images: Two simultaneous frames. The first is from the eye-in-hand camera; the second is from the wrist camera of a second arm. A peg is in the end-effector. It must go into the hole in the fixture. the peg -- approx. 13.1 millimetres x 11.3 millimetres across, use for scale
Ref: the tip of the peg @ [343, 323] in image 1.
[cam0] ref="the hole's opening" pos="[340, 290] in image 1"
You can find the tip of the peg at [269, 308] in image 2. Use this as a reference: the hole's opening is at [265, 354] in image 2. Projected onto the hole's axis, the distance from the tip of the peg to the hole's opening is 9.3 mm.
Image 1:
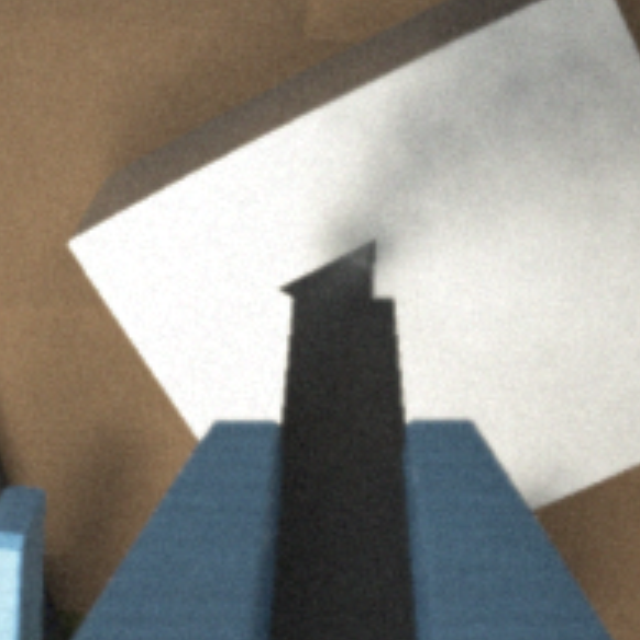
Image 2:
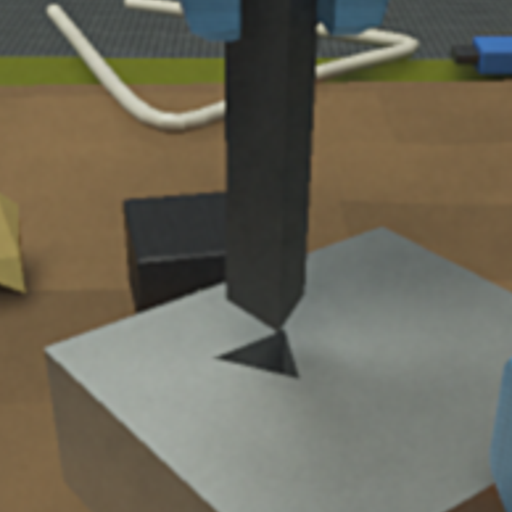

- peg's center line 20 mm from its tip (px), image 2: [272, 190]
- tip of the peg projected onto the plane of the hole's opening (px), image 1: [343, 295]
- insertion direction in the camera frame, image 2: [0.00, 0.80, 0.60]
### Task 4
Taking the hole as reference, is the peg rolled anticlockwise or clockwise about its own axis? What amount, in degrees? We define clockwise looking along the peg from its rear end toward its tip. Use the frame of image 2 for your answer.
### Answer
28 degrees clockwise
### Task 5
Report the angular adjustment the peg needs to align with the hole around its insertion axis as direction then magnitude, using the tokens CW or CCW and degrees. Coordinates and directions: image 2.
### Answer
CCW 28
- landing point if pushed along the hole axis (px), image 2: [268, 357]
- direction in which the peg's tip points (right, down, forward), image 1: [0.00, -0.53, 0.85]
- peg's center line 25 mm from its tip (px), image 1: [343, 415]
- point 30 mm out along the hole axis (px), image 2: [269, 183]
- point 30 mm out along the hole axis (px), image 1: [340, 392]
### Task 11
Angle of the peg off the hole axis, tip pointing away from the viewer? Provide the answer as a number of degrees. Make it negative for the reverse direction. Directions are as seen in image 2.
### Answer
0
